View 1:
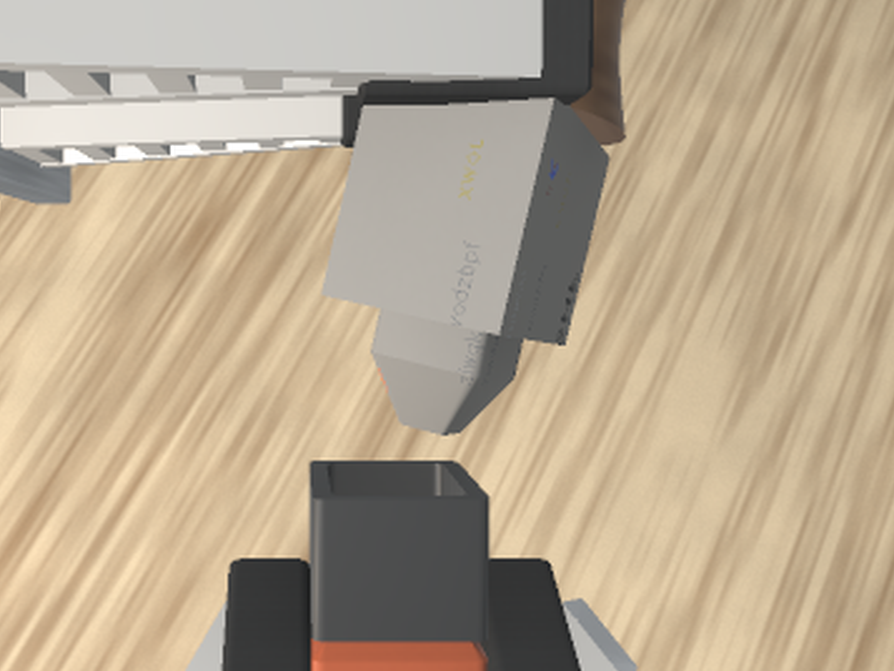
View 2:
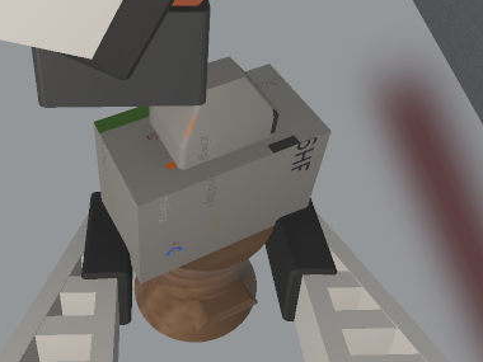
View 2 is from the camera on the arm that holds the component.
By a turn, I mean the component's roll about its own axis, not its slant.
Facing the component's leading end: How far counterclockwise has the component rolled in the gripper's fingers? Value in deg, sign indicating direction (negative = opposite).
24

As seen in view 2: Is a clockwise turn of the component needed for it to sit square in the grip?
Yes

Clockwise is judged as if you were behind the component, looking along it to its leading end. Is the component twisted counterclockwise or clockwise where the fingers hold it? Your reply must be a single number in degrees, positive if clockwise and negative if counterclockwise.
24
